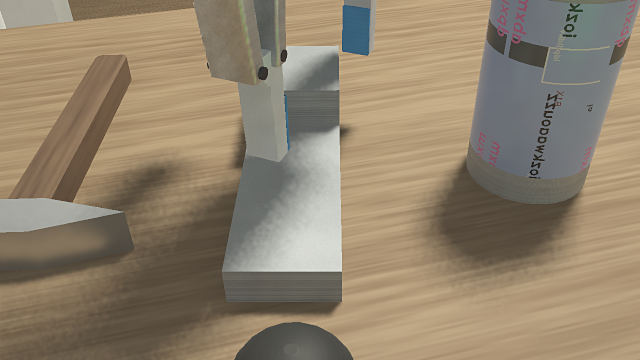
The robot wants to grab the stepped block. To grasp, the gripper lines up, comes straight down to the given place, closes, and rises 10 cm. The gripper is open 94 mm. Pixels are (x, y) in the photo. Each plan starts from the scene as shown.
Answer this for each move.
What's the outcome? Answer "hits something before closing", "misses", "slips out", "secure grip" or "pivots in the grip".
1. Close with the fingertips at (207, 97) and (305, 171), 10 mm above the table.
hits something before closing
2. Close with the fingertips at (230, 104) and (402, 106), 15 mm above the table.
secure grip
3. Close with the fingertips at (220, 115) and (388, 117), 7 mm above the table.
secure grip
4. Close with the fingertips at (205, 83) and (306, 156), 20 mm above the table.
slips out
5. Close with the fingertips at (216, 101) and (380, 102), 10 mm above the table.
secure grip
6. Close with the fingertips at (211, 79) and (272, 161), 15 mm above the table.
hits something before closing
